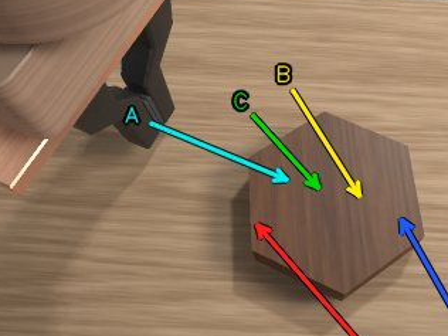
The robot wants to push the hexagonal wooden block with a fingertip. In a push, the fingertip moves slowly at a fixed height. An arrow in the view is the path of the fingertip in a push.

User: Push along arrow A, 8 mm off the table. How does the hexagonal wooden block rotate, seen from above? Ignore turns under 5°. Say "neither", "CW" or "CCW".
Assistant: neither
